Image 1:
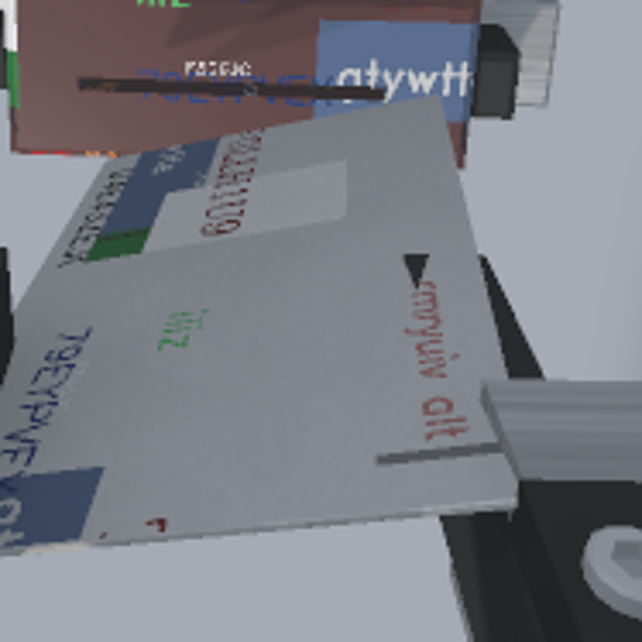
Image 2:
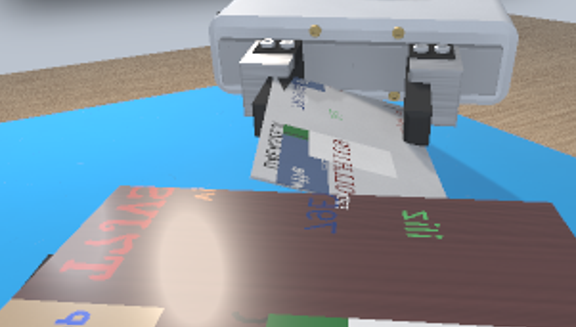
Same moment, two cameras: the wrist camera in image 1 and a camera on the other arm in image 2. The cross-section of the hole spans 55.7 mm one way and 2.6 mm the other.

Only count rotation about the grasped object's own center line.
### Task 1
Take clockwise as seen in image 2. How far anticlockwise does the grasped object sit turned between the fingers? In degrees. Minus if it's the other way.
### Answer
-16

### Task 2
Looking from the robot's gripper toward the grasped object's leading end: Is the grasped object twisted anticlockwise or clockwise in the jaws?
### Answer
anticlockwise

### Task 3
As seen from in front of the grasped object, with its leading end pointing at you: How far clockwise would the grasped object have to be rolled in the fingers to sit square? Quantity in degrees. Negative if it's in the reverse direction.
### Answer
-16

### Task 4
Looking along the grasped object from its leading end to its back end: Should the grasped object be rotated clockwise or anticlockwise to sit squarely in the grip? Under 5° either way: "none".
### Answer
anticlockwise

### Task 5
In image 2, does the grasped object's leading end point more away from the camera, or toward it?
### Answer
toward
